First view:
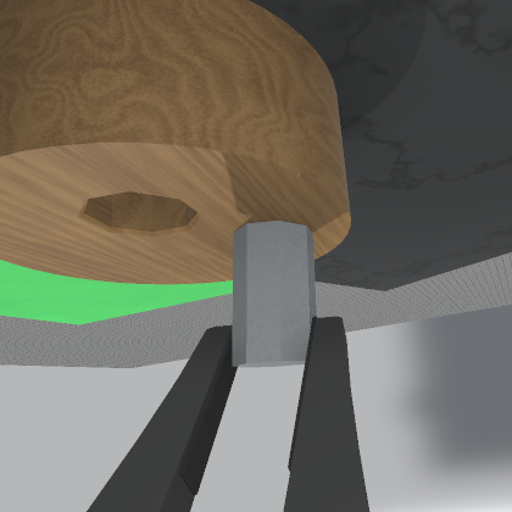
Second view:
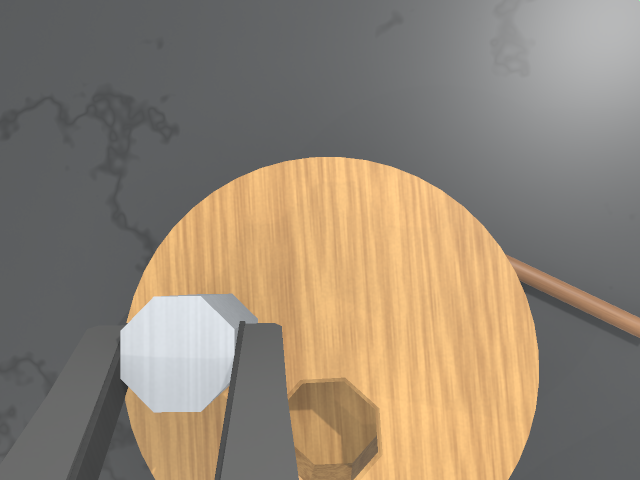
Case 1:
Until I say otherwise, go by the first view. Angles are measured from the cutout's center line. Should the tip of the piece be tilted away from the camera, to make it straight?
Yes
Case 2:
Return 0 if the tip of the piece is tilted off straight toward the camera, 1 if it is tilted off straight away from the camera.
0
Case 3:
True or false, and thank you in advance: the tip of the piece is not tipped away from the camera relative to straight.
True
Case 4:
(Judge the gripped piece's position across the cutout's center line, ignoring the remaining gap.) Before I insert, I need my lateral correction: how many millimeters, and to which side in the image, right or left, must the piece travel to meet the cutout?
33 mm, left
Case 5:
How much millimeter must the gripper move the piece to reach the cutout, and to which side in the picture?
33 mm to the left
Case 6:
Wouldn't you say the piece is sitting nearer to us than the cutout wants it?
No
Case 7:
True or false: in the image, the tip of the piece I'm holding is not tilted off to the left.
True
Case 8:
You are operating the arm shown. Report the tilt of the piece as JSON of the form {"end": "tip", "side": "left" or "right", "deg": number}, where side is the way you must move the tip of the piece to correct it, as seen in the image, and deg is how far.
{"end": "tip", "side": "left", "deg": 2.4}
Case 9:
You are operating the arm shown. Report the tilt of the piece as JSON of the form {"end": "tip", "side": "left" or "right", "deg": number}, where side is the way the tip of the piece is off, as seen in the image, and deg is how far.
{"end": "tip", "side": "right", "deg": 2.4}
